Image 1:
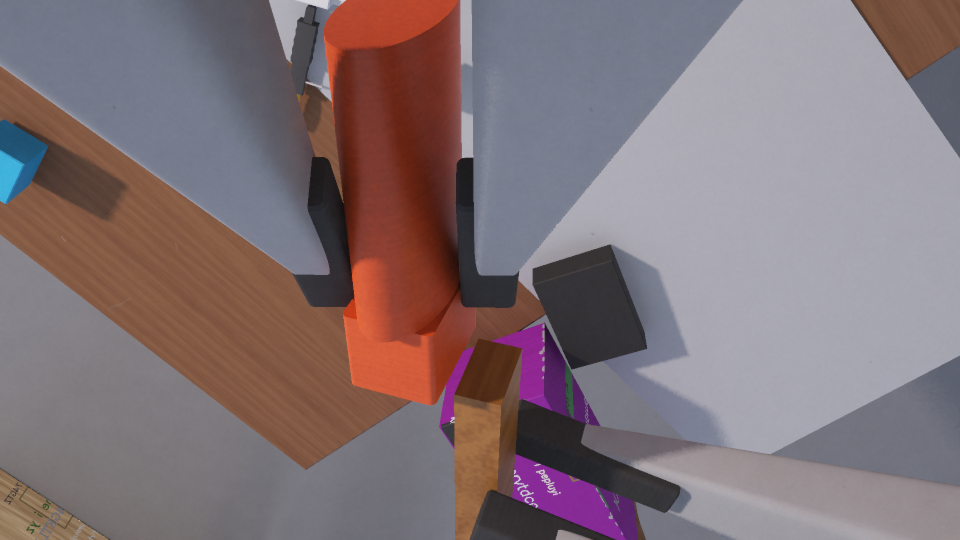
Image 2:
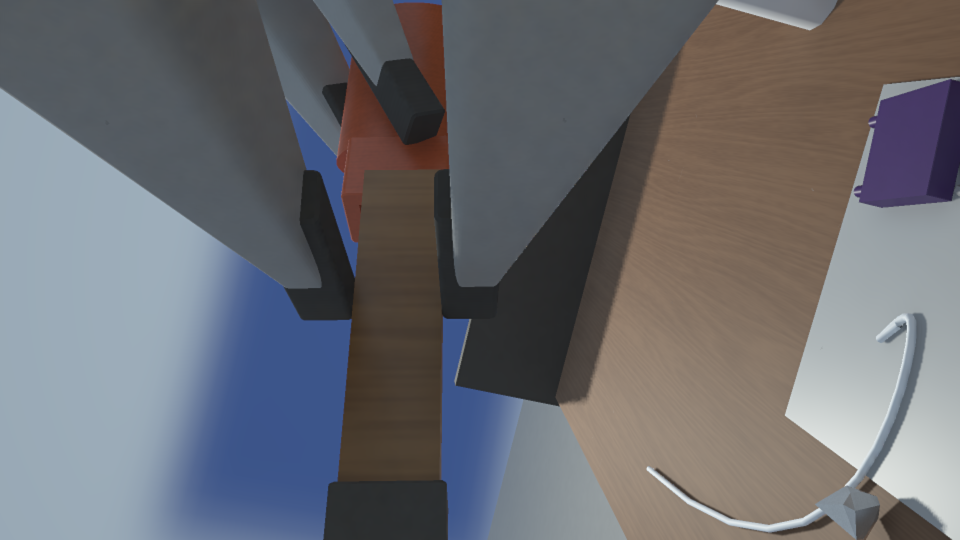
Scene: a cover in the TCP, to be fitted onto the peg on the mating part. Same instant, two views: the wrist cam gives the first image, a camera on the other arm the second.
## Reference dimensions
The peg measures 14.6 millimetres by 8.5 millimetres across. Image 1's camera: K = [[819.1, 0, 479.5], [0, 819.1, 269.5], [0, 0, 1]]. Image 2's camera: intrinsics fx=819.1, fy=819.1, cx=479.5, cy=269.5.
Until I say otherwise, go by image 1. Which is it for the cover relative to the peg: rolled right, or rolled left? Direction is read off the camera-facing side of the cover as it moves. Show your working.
Across its leading end, its midline runs from [376, 344] to [457, 364]
Matched to the peg, that would run from [375, 345] to [457, 363]
So it's rolled about 2° left
So: Left

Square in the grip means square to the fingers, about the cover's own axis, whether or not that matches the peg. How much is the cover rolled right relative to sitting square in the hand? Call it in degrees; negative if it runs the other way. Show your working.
Across its leading end, its midline runs from [376, 344] to [457, 364]
Square in the fingers, that would run from [372, 353] to [460, 354]
So it's rolled about 19° left
So: -19

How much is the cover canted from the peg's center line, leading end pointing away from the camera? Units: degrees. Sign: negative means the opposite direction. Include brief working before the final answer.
Leading end at [416, 354]
50 mm back along its center line: [400, 97]
If it were straight, that would be at [404, 101]
The difference has a component of 3.7 px away from the camera
At about 3.39 px/mm, that's 3.7 / 3.39 = 1.1 mm
Its back end leans asin(1.1 / 50) = 1° that way, so its leading end points towards the camera
So: -1

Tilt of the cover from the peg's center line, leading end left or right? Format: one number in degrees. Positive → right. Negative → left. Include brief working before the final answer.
Leading end at [416, 354]
50 mm back along its center line: [400, 97]
If it were straight, that would be at [404, 101]
The difference has a component of 3.4 px left
At about 7.14 px/mm, that's 3.4 / 7.14 = 0.5 mm
Its back end leans asin(0.5 / 50) = 1° that way, so its leading end points right
So: 1

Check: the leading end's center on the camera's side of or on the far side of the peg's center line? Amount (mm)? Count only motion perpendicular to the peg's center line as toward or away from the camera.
Far side, 2.1 mm

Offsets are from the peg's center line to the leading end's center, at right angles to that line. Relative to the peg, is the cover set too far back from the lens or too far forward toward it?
Too far back from the lens, 2.1 mm.
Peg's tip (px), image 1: [489, 370]
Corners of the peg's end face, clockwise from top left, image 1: [478, 338], [522, 348], [501, 405], [454, 394]
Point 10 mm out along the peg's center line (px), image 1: [490, 330]
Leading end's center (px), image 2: [399, 219]
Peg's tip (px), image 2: [405, 185]
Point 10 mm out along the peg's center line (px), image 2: [407, 147]
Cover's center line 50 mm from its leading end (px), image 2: [411, 60]
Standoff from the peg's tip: 2.3 mm
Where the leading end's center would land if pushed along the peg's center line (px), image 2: [398, 227]
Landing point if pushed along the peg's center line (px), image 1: [416, 363]
